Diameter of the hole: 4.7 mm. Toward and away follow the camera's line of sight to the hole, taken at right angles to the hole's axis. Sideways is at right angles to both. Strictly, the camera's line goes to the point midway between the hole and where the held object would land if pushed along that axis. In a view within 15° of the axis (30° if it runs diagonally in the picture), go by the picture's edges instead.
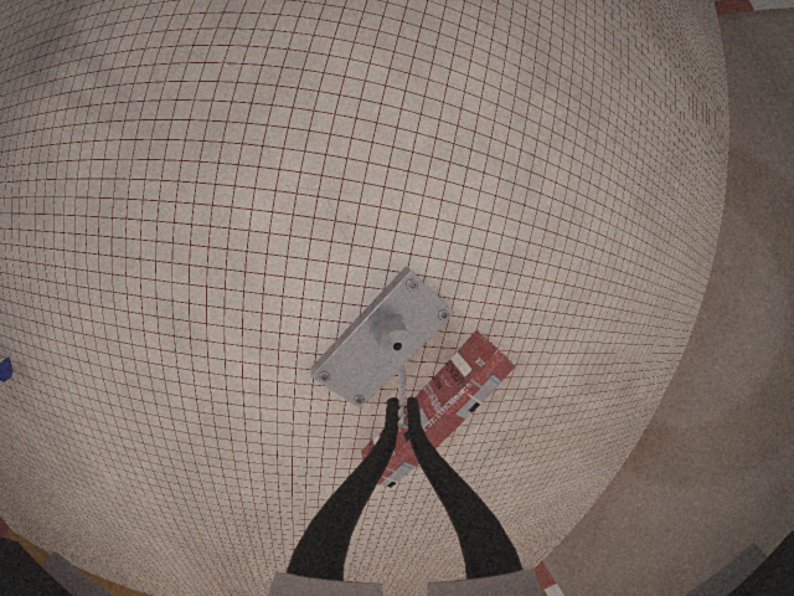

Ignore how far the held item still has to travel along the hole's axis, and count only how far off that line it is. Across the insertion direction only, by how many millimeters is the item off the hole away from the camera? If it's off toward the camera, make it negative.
+5.5 mm

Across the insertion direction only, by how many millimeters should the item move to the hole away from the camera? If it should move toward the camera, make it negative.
-5.5 mm

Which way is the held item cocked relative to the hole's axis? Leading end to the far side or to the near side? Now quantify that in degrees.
Far side, 21 degrees

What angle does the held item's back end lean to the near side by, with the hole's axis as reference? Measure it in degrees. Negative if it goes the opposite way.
21

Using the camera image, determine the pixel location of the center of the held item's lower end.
(402, 369)

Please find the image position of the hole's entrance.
(397, 346)

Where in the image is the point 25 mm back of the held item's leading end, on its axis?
(402, 386)

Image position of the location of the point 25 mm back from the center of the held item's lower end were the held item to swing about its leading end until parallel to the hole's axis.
(417, 400)

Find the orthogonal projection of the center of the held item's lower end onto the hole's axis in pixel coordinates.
(403, 358)

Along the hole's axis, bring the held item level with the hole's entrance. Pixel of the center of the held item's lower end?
(396, 357)

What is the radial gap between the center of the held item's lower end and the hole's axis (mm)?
6.4 mm
